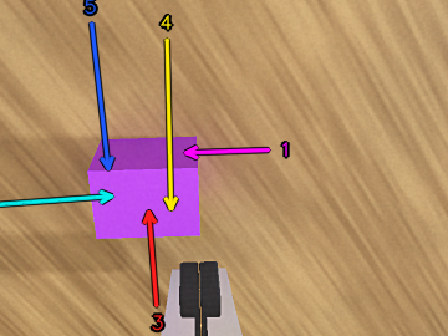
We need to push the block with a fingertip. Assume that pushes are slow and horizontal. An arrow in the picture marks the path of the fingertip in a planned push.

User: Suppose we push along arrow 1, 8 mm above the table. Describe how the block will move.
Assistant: It slides, and turns counterclockwise by about 10° (seen from above).
